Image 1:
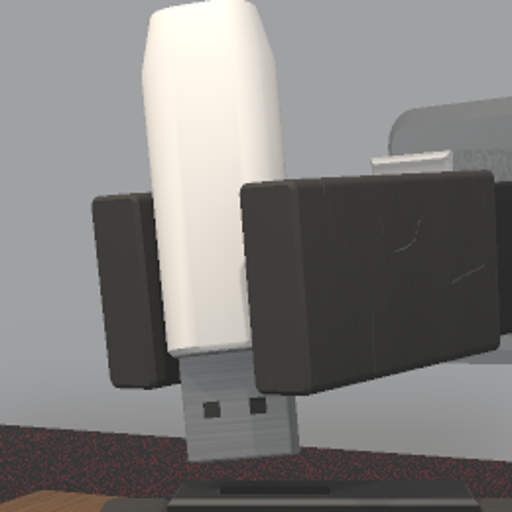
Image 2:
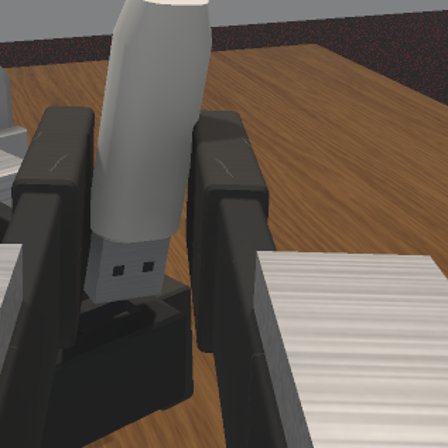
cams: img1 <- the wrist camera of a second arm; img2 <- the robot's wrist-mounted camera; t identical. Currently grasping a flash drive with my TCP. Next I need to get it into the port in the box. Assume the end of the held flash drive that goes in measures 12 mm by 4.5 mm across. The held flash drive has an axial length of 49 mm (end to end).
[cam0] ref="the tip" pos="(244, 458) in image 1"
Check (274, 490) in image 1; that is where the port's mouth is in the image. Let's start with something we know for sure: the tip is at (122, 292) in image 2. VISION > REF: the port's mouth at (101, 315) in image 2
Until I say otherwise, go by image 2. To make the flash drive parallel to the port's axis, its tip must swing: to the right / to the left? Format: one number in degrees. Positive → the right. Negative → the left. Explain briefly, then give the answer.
Tip at (122, 292)
30 mm back along its center line: (149, 119)
If it were straight, that would be at (121, 115)
The difference has a component of 27.9 px to the right
At about 6.66 px/mm, that's 27.9 / 6.66 = 4.2 mm
Its rear end leans asin(4.2 / 30) = 8° that way, so its tip points to the left
Final answer: 8
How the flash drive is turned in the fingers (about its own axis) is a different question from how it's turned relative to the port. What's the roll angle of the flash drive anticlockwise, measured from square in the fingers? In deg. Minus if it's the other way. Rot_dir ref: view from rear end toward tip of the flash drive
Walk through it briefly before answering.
Across its tip, its midline runs from (88, 297) to (154, 287)
Square in the fingers, that would run from (85, 287) to (159, 297)
So it's rolled about 28° anticlockwise
Final answer: 28
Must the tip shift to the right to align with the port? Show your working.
Tip at (122, 292), port at (101, 315)
Gap along the axis ≈ 3.5 mm
Pushed straight in, it lands at (122, 311)
Its miss has a component of 20.5 px to the right
Scale that way ≈ 6.21 px/mm
Offset = 20.5 / 6.21 = 3.3 mm
Final answer: no
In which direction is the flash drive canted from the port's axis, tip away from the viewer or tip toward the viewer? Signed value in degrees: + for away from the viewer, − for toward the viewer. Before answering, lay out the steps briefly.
If it were straight, the flash drive would be seen about 61° from end-on
It's seen about 59° from end-on
Its rear end leans 61 - 59 = 2° toward the viewer, so its tip points away from the viewer
Final answer: 2
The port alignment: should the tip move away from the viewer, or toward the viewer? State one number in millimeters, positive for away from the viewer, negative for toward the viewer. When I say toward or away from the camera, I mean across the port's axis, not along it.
-1.2
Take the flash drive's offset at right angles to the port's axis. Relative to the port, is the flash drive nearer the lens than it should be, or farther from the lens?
Farther
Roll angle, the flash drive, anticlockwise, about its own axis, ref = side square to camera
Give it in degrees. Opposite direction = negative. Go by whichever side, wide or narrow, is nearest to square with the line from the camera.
31
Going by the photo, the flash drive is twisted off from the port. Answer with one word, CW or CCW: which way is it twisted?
CW
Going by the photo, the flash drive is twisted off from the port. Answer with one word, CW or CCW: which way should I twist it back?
CCW
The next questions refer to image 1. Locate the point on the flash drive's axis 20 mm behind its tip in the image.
(228, 279)
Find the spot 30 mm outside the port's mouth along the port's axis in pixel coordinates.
(272, 215)
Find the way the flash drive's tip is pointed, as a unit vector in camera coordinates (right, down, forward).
[0.09, 0.99, 0.07]
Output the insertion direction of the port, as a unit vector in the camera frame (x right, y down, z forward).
[0.00, 0.98, 0.18]
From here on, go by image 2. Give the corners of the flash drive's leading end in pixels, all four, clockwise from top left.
(82, 290), (148, 280), (161, 295), (94, 305)
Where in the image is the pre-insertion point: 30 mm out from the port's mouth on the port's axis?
(99, 139)
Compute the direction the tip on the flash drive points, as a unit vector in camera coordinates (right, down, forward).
[-0.14, 0.93, 0.35]
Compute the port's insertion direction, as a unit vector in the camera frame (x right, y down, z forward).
[0.00, 0.95, 0.32]
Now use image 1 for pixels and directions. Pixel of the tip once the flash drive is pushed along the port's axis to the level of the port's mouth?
(245, 488)
